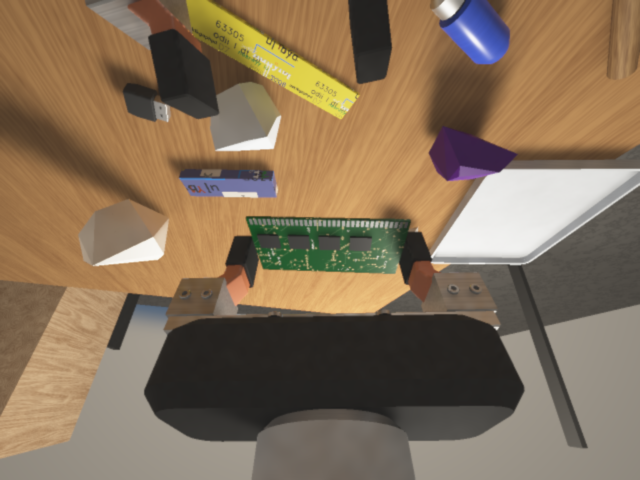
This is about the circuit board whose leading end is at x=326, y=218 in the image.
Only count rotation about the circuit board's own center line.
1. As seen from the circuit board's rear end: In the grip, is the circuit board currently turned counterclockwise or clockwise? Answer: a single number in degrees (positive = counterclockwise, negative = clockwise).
4
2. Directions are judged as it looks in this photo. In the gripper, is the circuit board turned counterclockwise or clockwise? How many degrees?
clockwise, 4 degrees
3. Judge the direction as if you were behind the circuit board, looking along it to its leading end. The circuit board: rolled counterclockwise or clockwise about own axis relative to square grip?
counterclockwise
